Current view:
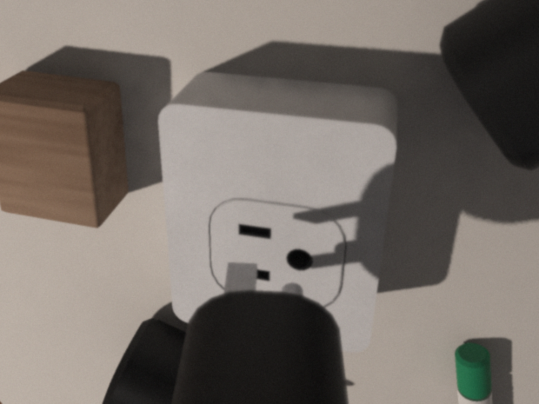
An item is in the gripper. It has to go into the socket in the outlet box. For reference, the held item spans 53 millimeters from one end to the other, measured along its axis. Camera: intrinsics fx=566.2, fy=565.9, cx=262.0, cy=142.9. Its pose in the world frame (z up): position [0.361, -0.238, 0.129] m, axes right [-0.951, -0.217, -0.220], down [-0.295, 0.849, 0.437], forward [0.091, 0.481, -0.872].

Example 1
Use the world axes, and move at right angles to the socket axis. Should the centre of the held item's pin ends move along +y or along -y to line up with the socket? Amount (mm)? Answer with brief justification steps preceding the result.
Move right ≈ -0.2 mm, along [-1.00, 0.02, 0.00]
Move farther from the camera ≈ 0.2 mm, along [0.02, 1.00, 0.00]
y: -0.2 × 0.02 + 0.2 × 1.0 = 0.2 mm
Answer: 0.2 mm +y

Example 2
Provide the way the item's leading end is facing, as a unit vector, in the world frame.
[0.18, 0.04, -0.98]

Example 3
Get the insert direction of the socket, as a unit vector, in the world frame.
[0.00, 0.00, -1.00]

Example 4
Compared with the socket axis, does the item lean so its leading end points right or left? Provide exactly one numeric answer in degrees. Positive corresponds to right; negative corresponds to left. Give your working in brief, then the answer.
Leading end at [265, 288]
20 mm back along its center line: [262, 359]
If it were straight, that would be at [242, 358]
The difference has a component of 19.2 px right
At about 5.3 px/mm, that's 19.2 / 5.3 = 3.6 mm
Its rear end leans asin(3.6 / 20) = 10° that way, so its leading end points left
Answer: -10

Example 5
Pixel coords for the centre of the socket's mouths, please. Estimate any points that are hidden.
[275, 256]

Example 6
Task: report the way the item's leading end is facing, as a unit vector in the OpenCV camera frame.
[0.03, -0.45, 0.89]

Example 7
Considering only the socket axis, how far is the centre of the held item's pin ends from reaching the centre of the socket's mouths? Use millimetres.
11.9 mm

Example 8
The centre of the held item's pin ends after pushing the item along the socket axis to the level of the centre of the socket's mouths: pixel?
[276, 255]
